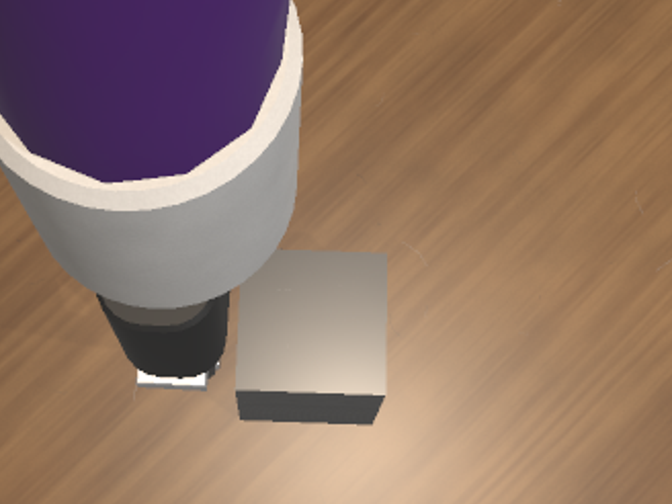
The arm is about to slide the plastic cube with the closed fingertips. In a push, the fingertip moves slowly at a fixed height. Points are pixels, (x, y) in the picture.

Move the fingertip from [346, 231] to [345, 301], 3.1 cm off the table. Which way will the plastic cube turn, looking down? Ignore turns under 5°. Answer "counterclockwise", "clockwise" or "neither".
clockwise
